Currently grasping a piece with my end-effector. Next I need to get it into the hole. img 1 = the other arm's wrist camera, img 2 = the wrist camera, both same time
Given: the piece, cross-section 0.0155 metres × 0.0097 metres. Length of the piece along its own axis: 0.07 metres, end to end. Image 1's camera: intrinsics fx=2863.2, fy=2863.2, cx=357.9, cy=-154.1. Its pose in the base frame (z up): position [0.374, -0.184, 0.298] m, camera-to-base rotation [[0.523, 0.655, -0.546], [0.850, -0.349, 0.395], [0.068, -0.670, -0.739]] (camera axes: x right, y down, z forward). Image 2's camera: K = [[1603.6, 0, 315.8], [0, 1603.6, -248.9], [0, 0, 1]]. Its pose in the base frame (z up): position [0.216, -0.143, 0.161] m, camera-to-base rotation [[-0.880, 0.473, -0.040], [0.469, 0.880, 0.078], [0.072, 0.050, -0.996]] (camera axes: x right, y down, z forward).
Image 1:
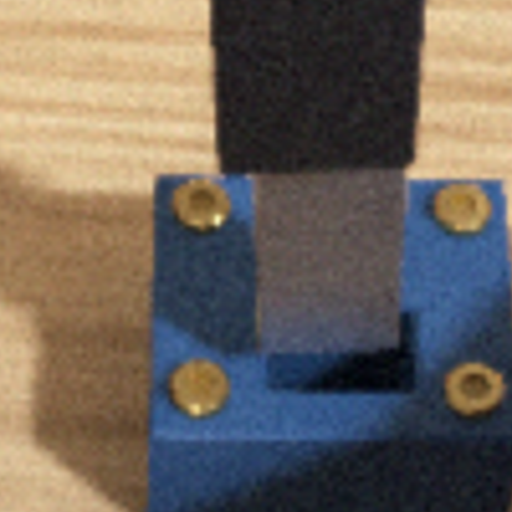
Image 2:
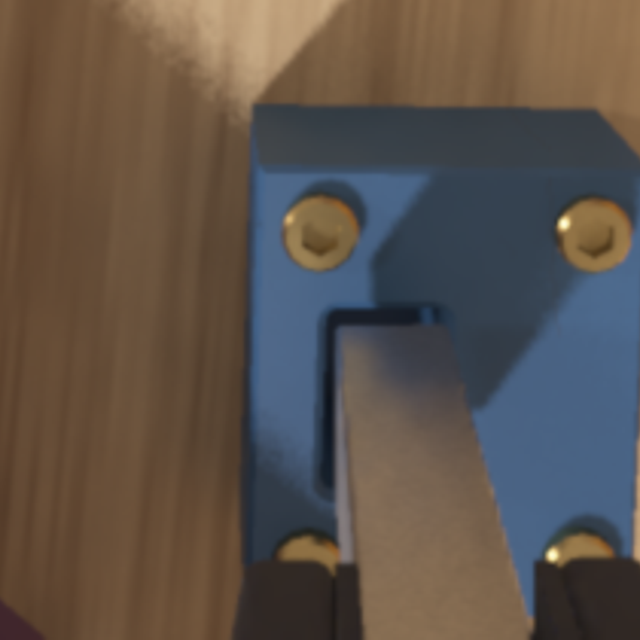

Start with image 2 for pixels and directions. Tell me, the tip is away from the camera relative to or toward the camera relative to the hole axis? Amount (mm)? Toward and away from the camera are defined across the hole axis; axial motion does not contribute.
Toward, 2 mm
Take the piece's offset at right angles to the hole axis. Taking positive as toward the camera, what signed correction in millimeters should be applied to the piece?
-2 mm
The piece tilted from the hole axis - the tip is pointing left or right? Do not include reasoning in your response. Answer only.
Right
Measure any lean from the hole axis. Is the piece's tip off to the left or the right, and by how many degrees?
The right, 2°
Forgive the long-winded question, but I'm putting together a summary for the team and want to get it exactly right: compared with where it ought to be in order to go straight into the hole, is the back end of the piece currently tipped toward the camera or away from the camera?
Toward
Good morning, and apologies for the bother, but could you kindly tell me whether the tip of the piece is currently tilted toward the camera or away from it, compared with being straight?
Away
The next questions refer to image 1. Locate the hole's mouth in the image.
(340, 345)
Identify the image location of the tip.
(326, 312)
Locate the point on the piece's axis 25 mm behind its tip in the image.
(328, 193)
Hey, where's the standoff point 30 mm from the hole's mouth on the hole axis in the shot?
(358, 191)
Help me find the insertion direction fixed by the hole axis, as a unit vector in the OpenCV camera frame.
[-0.07, 0.67, 0.74]
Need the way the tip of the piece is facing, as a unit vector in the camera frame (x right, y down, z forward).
[-0.01, 0.63, 0.78]
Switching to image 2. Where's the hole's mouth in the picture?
(384, 402)
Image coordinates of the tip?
(393, 416)
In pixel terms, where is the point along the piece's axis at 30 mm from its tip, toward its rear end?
(421, 599)
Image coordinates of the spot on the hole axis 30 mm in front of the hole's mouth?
(432, 594)
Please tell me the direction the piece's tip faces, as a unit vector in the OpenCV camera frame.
[-0.01, 0.01, 1.00]
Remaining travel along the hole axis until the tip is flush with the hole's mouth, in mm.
7 mm
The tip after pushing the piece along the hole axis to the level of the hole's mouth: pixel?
(384, 381)
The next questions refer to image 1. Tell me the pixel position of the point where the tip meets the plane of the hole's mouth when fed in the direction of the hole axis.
(323, 345)
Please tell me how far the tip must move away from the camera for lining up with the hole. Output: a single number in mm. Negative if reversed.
0
